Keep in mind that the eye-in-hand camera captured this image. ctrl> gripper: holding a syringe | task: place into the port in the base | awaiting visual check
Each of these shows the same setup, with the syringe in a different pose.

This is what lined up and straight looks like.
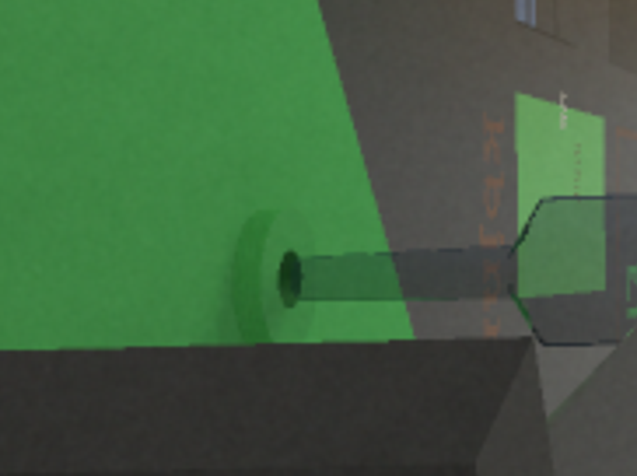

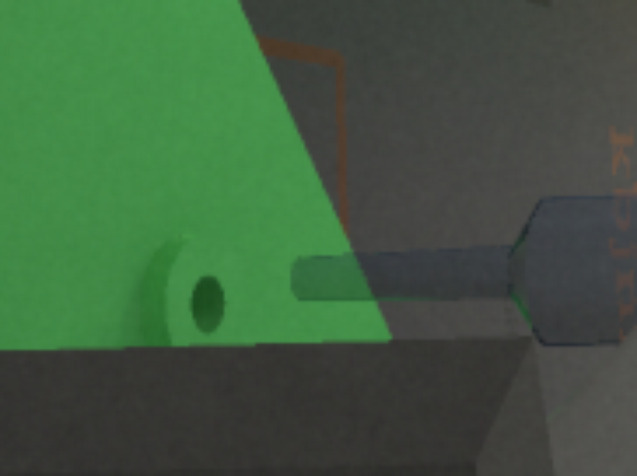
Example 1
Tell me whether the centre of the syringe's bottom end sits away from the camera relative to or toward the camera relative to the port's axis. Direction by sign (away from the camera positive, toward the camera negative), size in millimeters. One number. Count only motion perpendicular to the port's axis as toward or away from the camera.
0
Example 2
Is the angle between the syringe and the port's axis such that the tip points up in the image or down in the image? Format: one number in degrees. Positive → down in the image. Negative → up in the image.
-2.1
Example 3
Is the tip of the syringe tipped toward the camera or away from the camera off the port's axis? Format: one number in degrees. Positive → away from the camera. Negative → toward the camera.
-8.3
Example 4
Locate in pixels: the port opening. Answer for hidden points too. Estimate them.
(208, 304)
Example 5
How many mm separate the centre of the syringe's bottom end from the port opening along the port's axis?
10 mm

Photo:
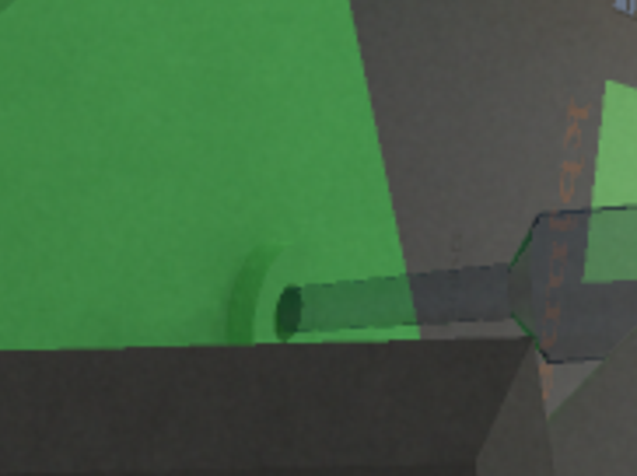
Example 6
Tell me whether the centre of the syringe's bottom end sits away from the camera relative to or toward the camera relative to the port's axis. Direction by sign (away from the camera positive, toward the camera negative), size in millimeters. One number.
-7
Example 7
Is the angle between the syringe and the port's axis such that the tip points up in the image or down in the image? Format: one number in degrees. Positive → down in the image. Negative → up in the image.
11.1
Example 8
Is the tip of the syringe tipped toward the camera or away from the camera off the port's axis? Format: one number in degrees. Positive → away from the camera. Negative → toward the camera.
-8.1
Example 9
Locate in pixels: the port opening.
(288, 313)
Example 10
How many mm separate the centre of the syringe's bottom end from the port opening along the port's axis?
3 mm

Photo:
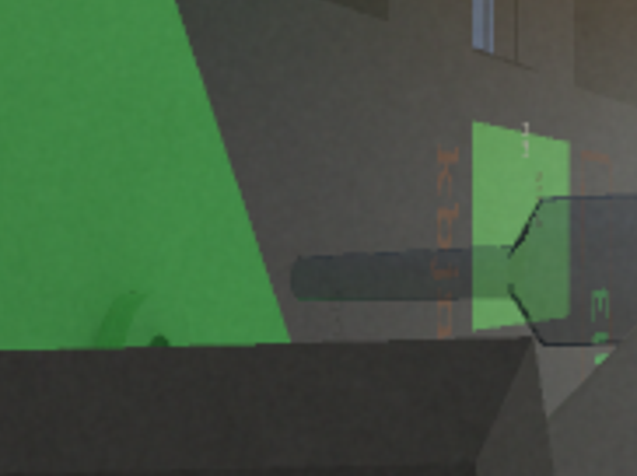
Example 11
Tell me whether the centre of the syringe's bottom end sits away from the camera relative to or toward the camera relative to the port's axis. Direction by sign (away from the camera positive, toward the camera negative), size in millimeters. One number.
7
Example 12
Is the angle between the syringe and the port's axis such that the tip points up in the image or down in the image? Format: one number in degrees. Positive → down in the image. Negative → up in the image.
0.0
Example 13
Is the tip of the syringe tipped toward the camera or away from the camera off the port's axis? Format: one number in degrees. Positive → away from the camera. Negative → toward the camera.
0.0
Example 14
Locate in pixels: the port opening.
(158, 365)
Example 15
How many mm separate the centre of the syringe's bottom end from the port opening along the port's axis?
10 mm

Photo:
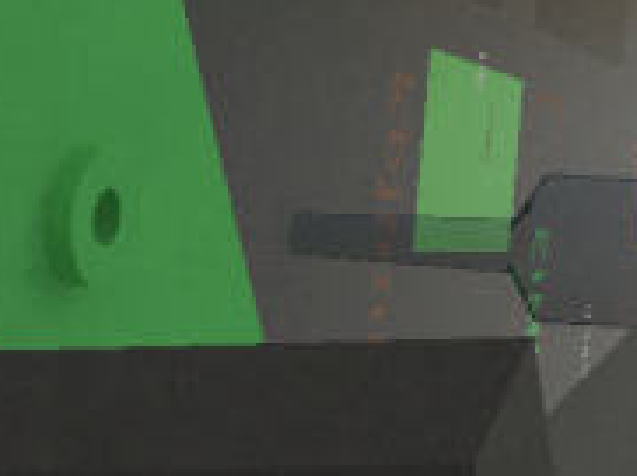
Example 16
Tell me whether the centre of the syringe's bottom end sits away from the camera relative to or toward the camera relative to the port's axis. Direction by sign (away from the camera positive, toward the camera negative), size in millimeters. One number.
-1
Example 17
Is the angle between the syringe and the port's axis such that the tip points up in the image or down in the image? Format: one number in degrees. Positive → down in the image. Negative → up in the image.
0.2
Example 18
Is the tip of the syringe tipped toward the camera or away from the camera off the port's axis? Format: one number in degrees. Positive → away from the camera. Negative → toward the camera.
0.3
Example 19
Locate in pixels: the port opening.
(107, 216)
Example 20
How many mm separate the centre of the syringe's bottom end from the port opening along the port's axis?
19 mm
